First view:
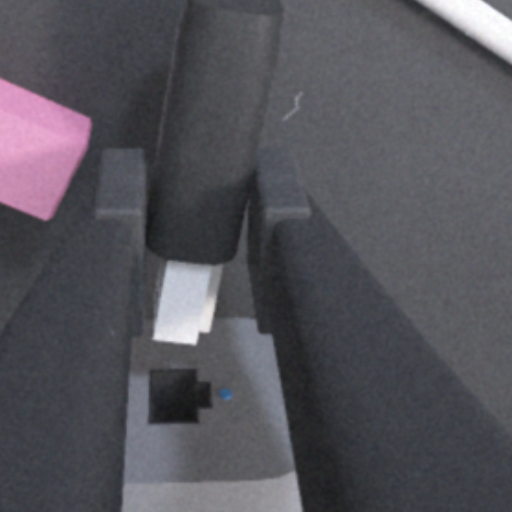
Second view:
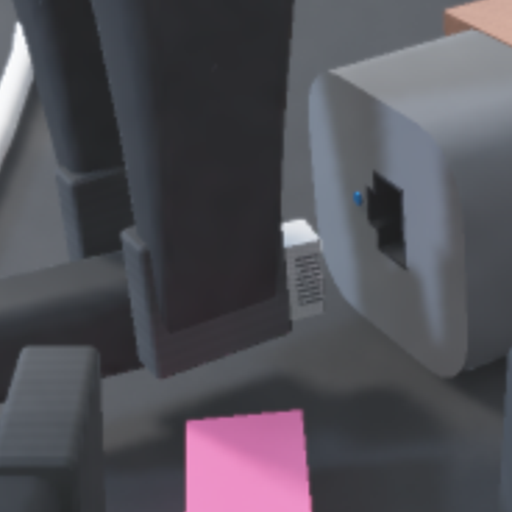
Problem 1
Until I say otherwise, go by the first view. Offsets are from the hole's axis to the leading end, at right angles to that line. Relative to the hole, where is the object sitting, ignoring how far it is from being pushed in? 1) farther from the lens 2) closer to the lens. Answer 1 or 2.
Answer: 1
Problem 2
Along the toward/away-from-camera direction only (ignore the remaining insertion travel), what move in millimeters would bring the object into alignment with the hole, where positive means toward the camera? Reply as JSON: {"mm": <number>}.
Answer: {"mm": 3.1}
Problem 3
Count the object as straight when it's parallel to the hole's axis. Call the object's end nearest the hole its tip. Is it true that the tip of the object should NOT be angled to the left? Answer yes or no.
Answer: yes
